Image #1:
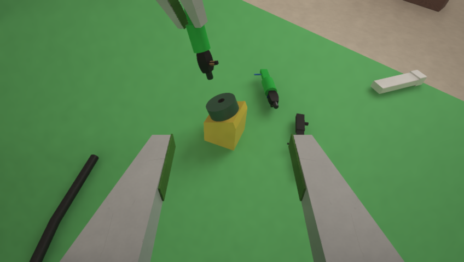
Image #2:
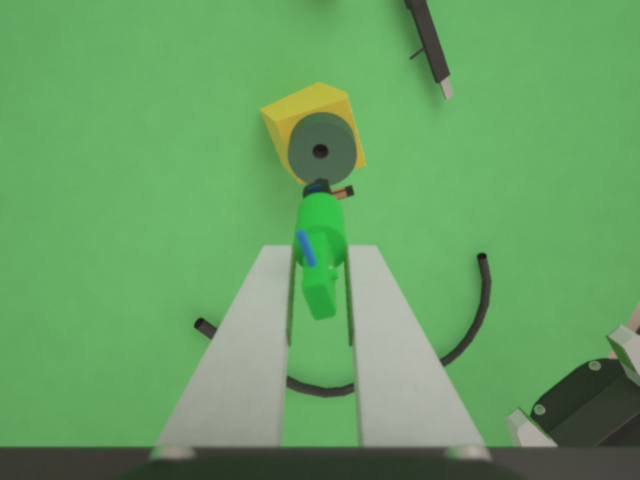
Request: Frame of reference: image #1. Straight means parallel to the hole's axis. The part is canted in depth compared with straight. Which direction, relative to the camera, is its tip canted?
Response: Toward the camera
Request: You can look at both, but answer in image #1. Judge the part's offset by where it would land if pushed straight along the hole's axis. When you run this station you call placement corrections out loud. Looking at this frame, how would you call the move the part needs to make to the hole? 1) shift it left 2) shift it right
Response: 2
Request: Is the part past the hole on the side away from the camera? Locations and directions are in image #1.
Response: No
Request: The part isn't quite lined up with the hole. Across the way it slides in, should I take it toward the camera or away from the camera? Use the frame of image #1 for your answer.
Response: away
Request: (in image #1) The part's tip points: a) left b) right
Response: a
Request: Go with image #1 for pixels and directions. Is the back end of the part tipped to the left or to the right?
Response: right
